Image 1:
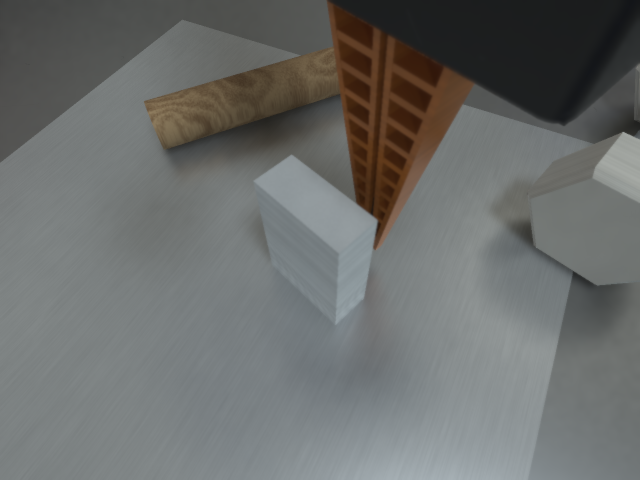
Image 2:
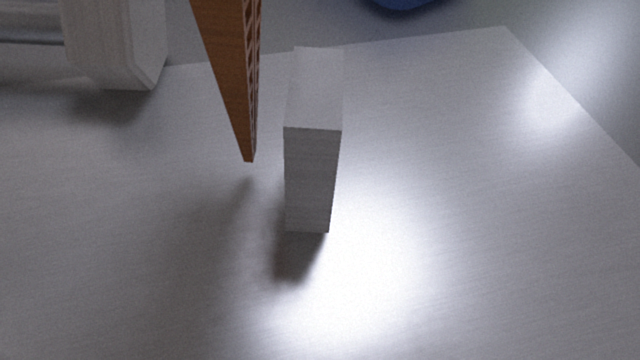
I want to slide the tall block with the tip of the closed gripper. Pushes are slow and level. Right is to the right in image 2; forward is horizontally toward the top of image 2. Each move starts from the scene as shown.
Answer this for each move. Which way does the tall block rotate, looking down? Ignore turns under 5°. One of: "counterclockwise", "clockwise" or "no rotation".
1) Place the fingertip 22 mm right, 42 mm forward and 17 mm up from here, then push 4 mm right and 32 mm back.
no rotation
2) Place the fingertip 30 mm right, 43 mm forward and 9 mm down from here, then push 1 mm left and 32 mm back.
no rotation
